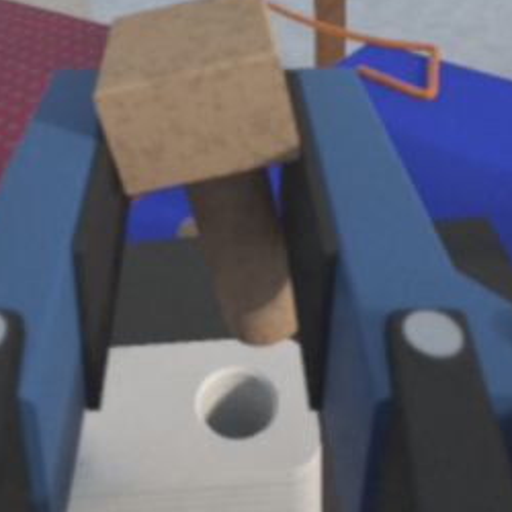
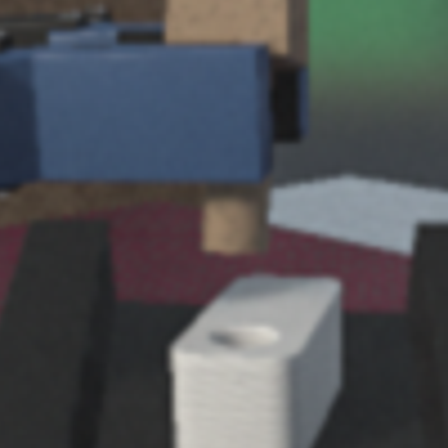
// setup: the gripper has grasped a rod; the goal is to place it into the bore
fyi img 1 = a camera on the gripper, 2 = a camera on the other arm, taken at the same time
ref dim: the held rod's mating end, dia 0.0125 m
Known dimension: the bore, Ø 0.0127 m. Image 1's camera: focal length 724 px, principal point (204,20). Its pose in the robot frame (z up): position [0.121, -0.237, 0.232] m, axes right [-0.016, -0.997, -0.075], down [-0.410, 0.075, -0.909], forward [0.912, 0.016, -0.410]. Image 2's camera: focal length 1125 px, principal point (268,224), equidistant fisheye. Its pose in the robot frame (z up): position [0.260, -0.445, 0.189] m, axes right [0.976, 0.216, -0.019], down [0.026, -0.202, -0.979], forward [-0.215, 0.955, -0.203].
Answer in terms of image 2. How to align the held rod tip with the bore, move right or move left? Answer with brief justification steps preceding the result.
Bottom at (236,250), bore at (243,336)
Gap along the axis ≈ 19.1 mm
Pushed straight in, it lands at (239,344)
Its miss has a component of 4.8 px left
Scale that way ≈ 5.03 px/mm
Offset = 4.8 / 5.03 = 1.0 mm
Answer: right

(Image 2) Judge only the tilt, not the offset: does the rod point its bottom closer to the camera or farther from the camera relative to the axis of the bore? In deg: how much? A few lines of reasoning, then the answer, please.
If it were straight, the rod would be seen about 77° from end-on
It's seen about 86° from end-on
Its top leans 86 - 77 = 9° farther from the camera, so its bottom points closer to the camera
Answer: closer, 9°

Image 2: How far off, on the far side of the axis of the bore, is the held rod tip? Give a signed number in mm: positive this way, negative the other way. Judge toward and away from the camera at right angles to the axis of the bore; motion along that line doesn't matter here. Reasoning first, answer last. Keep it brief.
Image 2: bottom at (236,250), bore at (243,336)
Image 1: bottom at (264,314), bore at (236,401)
Let g be the gap along the axis, d the offset away from image 2's camera, and s the offset to the right in image 2
s ≈ -1.0 mm
In image 2 it looks 16.6 mm out along the axis: 0.95 g + 0.3 d = 16.6
In image 1 it looks 5.5 mm across the axis (right is positive): -0.97 d - 0.23 s = 5.5
Solving: g = 19.2 mm, d = -5.4 mm
Answer: -5.4
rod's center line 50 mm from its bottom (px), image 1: (187,42)
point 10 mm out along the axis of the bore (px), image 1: (233,359)
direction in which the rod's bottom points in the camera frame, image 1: [0.24, 0.89, 0.40]
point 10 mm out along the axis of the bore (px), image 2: (242,288)
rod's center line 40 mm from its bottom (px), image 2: (240,42)
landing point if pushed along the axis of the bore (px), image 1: (268,397)

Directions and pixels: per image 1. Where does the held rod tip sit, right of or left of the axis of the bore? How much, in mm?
right, 5.5 mm

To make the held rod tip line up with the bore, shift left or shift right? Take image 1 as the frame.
left
